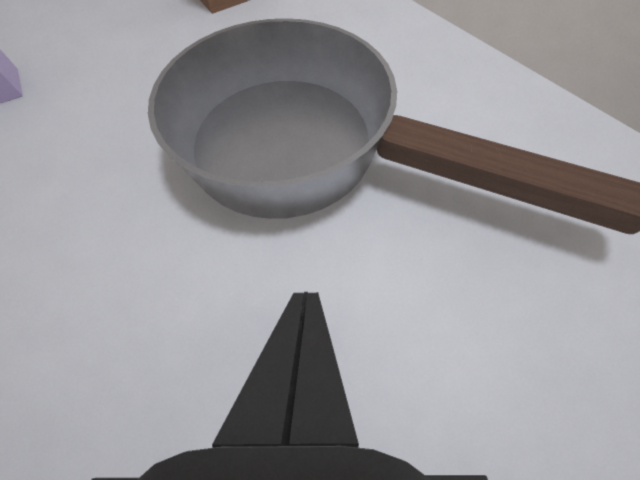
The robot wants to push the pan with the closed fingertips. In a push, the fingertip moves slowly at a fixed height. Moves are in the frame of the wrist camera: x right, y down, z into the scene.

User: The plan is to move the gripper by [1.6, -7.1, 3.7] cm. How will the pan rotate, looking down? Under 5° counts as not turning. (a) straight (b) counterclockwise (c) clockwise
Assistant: b
